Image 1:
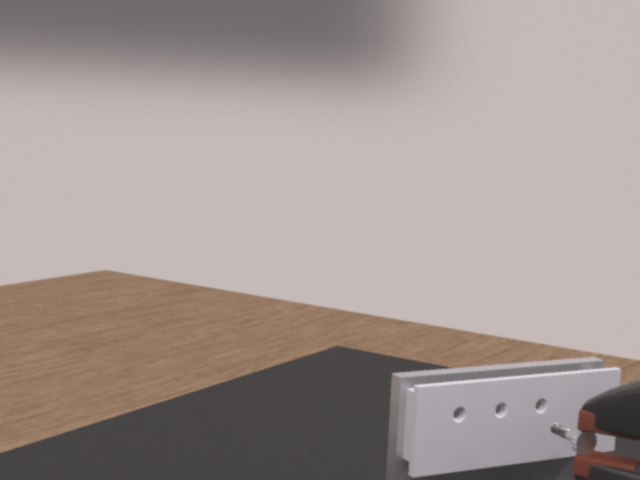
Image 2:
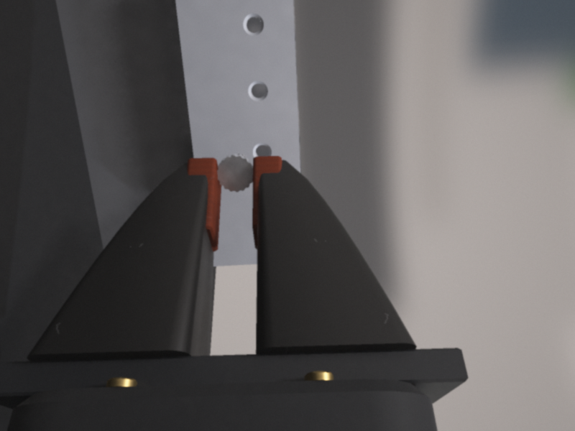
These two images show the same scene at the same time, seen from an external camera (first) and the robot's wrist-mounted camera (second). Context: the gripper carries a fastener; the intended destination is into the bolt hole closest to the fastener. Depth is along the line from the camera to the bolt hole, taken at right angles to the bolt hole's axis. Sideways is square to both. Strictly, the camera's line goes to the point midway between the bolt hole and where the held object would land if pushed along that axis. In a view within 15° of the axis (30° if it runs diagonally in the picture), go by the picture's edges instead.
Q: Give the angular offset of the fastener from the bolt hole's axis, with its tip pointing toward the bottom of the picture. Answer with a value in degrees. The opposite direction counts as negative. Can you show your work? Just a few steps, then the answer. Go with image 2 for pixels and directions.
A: Tip at [240, 160]
10 mm back along its center line: [237, 167]
If it were straight, that would be at [237, 167]
The difference has a component of 0.0 px toward the top of the picture
At about 3.61 px/mm, that's 0.0 / 3.61 = 0.0 mm
Its rear end leans asin(0.0 / 10) = 0° that way
Final answer: 0
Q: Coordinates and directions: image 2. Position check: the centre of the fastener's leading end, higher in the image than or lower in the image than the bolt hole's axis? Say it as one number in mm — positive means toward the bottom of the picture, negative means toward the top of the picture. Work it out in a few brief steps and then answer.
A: Tip at [240, 160], bolt hole at [262, 152]
Gap along the axis ≈ 7.3 mm
Pushed straight in, it lands at [242, 155]
Its miss has a component of 3.2 px toward the bottom of the picture
Scale that way ≈ 3.22 px/mm
Offset = 3.2 / 3.22 = 1.0 mm
Final answer: 1.0
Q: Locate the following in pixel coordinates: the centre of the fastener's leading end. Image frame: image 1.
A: [554, 427]
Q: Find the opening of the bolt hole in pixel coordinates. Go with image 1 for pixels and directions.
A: [541, 406]
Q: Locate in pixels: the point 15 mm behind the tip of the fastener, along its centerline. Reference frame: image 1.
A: [581, 440]
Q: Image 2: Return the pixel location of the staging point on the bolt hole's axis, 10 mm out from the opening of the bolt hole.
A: [261, 158]
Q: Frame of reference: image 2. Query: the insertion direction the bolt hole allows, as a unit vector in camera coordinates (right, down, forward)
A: [-0.02, -0.31, 0.95]
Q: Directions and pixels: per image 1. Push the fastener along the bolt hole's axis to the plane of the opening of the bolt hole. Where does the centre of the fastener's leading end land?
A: [541, 422]
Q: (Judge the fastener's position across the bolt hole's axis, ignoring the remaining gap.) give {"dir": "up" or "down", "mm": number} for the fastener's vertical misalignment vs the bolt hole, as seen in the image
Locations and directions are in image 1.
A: {"dir": "down", "mm": 5.4}
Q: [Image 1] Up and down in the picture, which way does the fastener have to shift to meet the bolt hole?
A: Up
